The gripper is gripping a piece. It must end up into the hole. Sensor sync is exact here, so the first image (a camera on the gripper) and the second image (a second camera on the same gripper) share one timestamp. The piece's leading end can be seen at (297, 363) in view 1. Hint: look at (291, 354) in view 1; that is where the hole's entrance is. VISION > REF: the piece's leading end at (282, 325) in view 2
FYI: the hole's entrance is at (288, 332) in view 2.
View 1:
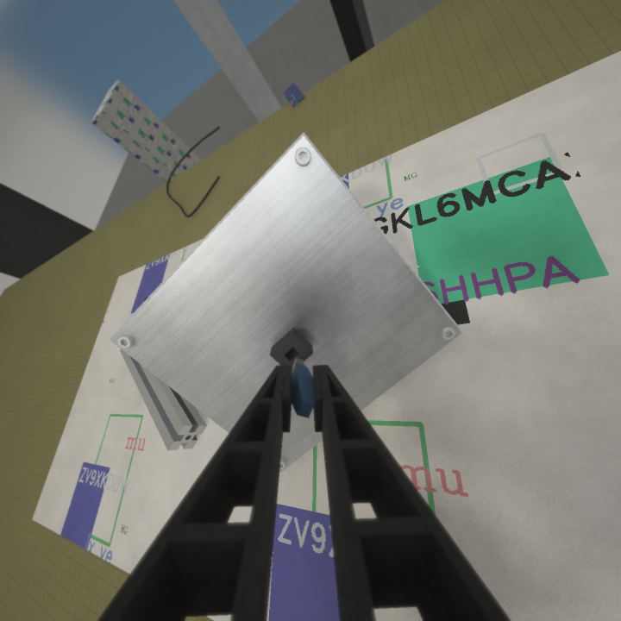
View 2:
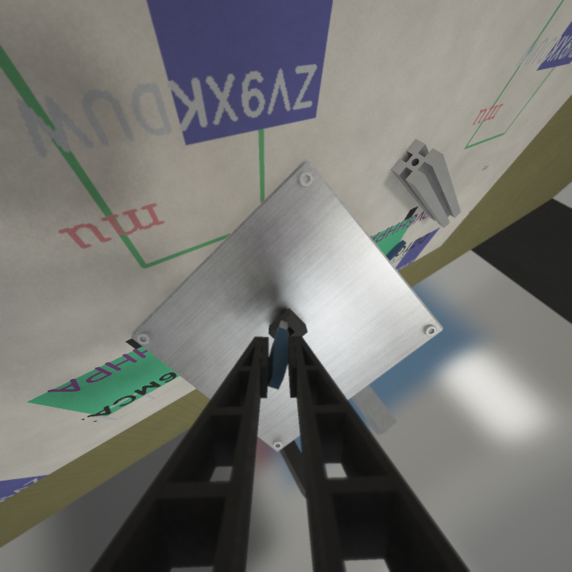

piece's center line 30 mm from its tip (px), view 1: (303, 396)
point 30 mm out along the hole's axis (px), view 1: (288, 392)
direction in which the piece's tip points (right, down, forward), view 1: [-0.12, -0.19, 0.97]
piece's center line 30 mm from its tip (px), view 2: (277, 366)
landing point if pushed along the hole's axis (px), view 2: (282, 325)
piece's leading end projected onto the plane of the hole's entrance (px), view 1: (297, 362)

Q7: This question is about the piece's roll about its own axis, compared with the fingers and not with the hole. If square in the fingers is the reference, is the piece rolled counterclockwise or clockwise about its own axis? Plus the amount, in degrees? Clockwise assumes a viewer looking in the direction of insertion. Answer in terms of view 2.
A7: clockwise, 20°

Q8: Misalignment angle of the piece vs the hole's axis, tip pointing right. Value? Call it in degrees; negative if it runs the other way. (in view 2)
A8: 5

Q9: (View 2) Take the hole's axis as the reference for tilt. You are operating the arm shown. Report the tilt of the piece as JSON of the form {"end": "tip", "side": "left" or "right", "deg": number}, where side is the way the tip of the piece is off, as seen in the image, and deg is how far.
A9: {"end": "tip", "side": "right", "deg": 5}

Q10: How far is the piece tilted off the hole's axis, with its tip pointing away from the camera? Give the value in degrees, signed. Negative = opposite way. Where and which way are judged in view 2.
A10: -5

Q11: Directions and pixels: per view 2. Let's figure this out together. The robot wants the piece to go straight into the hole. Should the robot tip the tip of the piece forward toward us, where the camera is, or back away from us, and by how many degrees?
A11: Back away from us, 5 degrees.

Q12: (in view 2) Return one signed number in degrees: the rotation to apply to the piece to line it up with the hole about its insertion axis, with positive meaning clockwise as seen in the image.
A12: 27

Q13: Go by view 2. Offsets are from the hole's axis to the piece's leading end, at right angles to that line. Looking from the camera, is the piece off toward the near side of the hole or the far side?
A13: Near side

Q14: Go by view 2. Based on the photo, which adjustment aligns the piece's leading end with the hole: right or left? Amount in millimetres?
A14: right, 2.5 mm
